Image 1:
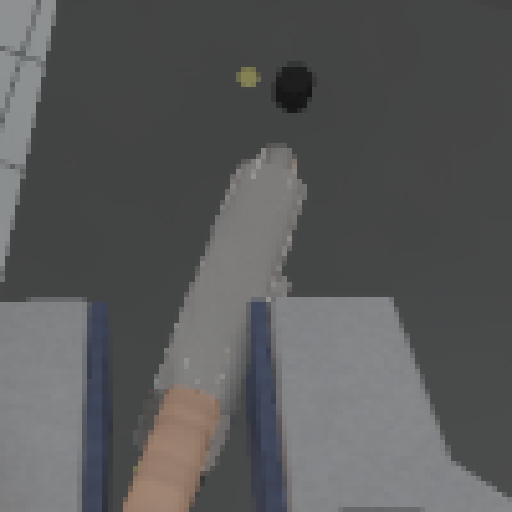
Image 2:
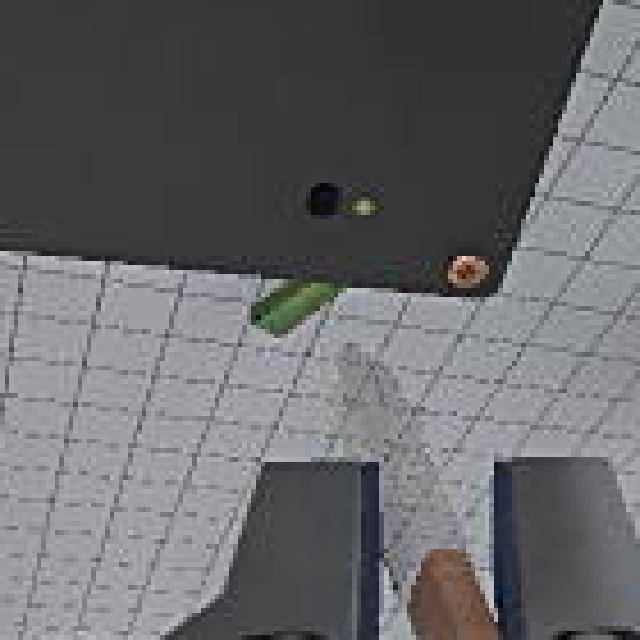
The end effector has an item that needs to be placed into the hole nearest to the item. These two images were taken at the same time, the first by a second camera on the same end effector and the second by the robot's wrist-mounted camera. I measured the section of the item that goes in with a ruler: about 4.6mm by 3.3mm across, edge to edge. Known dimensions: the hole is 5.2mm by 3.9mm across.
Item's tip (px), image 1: [276, 163]
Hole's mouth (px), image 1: [293, 87]
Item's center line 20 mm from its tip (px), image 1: [231, 293]
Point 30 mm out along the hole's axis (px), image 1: [283, 197]
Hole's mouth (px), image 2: [324, 200]
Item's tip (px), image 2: [348, 358]
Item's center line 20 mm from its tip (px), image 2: [391, 468]
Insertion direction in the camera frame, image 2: [-0.13, -0.79, 0.60]
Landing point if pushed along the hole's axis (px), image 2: [331, 208]
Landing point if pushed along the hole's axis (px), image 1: [286, 75]
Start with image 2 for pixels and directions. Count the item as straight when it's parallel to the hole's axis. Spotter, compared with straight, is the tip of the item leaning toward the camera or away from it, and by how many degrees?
Away from the camera, 11°
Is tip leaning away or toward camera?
away
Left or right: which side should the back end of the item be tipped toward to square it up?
Left
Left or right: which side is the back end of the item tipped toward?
Right
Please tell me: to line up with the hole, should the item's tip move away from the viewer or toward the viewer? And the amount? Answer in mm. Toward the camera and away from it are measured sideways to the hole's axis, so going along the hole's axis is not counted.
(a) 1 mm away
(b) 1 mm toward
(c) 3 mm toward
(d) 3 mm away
b
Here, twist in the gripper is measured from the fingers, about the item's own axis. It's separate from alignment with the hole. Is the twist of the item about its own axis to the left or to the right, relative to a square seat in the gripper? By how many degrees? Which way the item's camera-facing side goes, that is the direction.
Can't tell exactly from this view: somewhere between 2° right and 30° right. I'd look again from closer, or from another side.
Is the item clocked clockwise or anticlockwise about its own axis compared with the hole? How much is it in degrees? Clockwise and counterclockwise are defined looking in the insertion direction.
Unclear from this view: probably between 10° clockwise and 18° anticlockwise. A closer look or another angle would help.
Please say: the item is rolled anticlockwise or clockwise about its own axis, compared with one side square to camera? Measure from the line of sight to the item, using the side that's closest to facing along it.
Clockwise
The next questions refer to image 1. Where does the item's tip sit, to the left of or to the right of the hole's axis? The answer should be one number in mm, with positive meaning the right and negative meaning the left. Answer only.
-1
